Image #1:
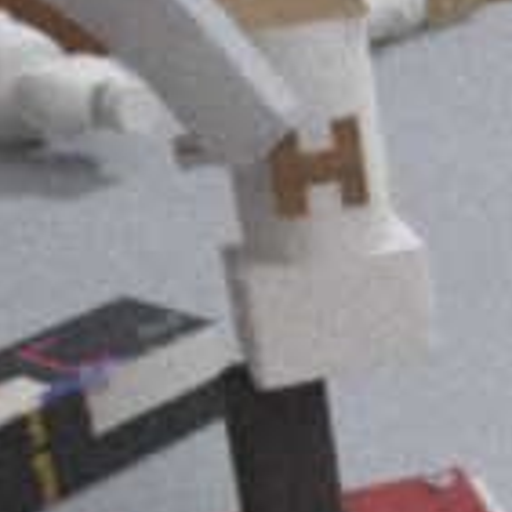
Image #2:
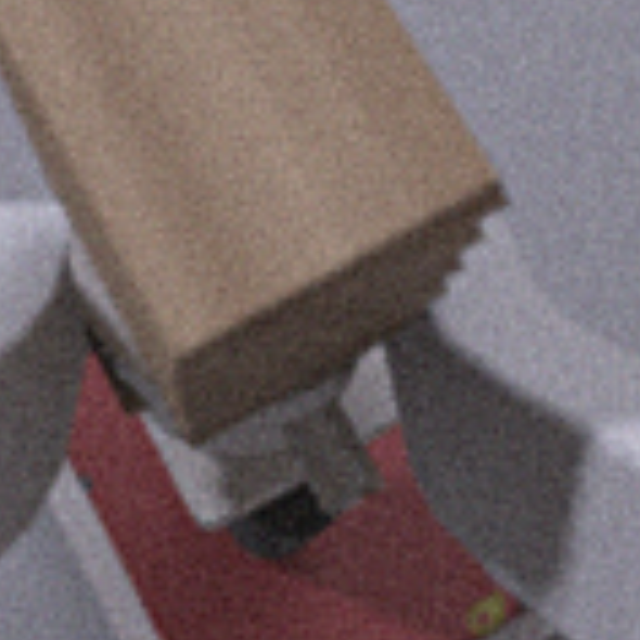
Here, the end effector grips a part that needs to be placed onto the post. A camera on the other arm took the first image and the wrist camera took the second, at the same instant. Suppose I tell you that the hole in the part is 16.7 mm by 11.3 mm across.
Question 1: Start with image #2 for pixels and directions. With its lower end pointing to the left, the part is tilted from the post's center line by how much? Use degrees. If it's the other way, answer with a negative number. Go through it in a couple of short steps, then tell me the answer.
Lower end at (235, 355)
50 mm back along its center line: (234, 230)
If it were straight, that would be at (280, 199)
The difference has a component of 46.1 px to the left
At about 16.09 px/mm, that's 46.1 / 16.09 = 2.9 mm
Its back end leans asin(2.9 / 50) = 3° that way, so its lower end points to the right
Answer: -3
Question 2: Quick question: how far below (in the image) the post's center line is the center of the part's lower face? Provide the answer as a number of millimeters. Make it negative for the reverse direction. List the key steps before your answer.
Lower end at (235, 355), post at (282, 453)
Gap along the axis ≈ 0.9 mm
Pushed straight on, it lands at (234, 357)
Its miss has a component of 96.0 px toward the top of the picture
Scale that way ≈ 10.87 px/mm
Offset = 96.0 / 10.87 = 8.8 mm
Answer: -8.8
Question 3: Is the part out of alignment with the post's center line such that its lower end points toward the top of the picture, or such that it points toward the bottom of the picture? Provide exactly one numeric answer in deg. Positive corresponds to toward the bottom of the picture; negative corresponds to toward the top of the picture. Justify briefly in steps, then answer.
Lower end at (235, 355)
50 mm back along its center line: (234, 230)
If it were straight, that would be at (280, 199)
The difference has a component of 31.1 px toward the bottom of the picture
At about 15.53 px/mm, that's 31.1 / 15.53 = 2.0 mm
Its back end leans asin(2.0 / 50) = 2° that way, so its lower end points toward the top of the picture
Answer: -2
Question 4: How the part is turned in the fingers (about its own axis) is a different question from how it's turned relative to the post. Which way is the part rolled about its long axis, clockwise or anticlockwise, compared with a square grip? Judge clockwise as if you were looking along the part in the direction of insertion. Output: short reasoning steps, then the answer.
Across its lower end, its midline runs from (137, 409) to (330, 302)
Square in the fingers, that would run from (125, 355) to (344, 355)
So it's rolled about 29° anticlockwise
Answer: Anticlockwise
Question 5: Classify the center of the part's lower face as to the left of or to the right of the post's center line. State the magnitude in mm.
Left, 4.4 mm
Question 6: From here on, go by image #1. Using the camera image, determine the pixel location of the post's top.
(270, 368)
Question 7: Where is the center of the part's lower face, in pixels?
(337, 351)
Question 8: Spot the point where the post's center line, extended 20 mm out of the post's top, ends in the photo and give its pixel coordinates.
(248, 237)
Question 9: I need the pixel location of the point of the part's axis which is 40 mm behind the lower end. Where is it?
(292, 75)
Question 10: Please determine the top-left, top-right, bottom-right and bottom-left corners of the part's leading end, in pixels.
(237, 347), (406, 314), (440, 354), (260, 391)
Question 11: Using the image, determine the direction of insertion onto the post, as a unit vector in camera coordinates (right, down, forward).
[0.06, 0.88, 0.46]
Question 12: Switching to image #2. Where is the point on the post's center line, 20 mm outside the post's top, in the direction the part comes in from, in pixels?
(304, 420)
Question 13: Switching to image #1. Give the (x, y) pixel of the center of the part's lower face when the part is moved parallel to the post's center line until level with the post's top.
(337, 356)
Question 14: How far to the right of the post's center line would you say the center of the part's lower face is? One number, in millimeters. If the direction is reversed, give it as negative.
+9.8
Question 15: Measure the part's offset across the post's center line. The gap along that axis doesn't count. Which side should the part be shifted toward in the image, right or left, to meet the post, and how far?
Left, 9.8 mm
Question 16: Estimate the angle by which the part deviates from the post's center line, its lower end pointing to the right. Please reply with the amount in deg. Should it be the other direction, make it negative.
+1
